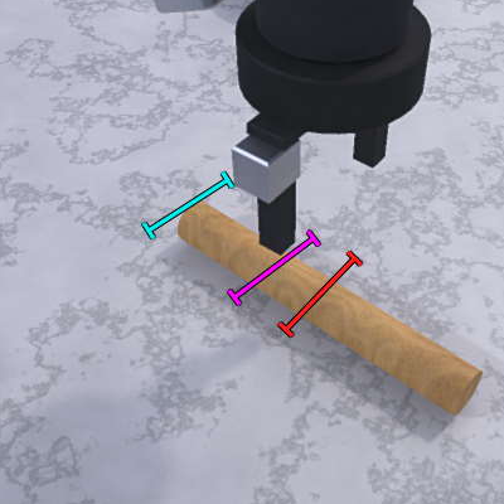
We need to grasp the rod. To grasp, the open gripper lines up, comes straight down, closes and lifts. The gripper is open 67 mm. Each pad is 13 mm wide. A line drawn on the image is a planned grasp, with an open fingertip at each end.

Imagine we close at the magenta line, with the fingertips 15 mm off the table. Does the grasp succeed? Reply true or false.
true
